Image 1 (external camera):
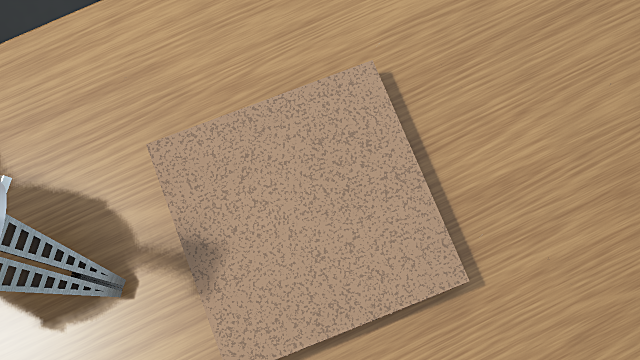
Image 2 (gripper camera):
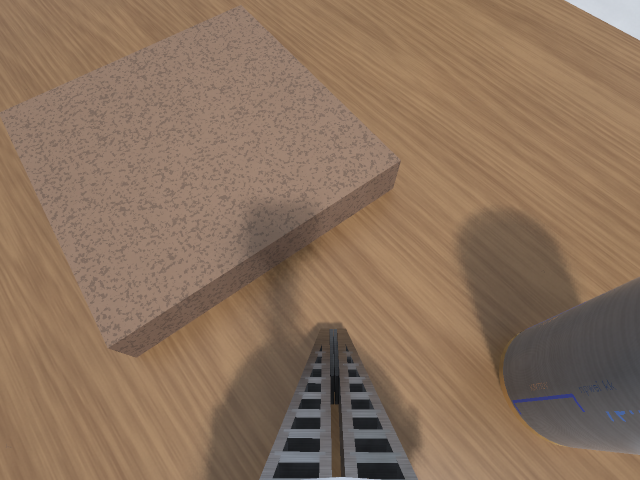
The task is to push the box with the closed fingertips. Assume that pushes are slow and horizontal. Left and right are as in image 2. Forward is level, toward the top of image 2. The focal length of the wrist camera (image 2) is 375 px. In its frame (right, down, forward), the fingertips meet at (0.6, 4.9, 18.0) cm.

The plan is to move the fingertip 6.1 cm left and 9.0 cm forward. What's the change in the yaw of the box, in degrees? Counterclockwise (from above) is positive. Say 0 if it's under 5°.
0
